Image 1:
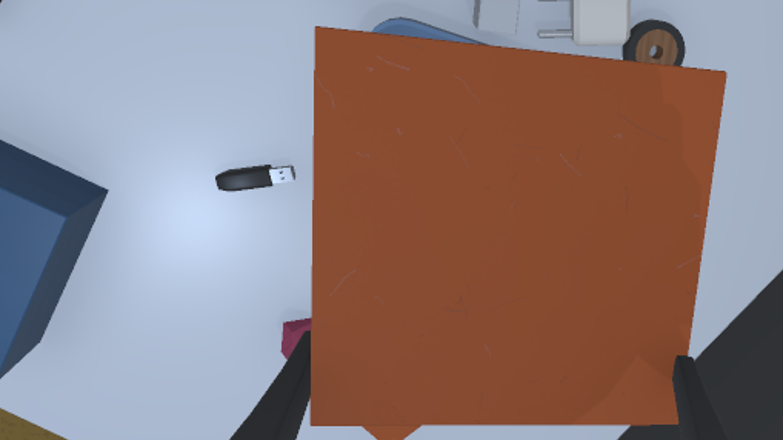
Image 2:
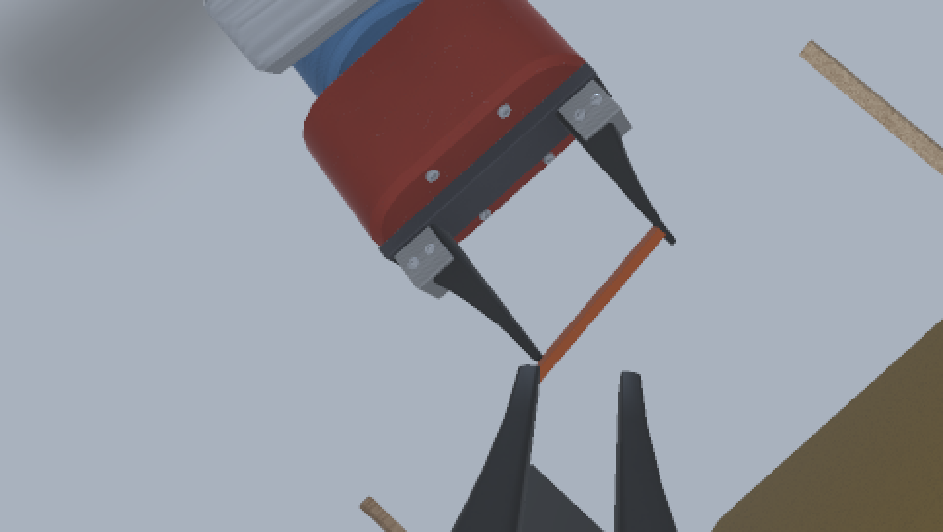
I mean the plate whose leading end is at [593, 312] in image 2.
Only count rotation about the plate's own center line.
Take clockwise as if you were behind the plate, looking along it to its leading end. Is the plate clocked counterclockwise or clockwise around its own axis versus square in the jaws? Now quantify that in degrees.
Clockwise, 8°
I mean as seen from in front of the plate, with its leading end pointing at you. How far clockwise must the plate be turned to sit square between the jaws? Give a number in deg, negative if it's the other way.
8
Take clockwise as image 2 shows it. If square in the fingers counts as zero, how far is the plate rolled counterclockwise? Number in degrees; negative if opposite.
8
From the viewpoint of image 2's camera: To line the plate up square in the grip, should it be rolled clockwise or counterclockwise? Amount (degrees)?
Clockwise, 8°
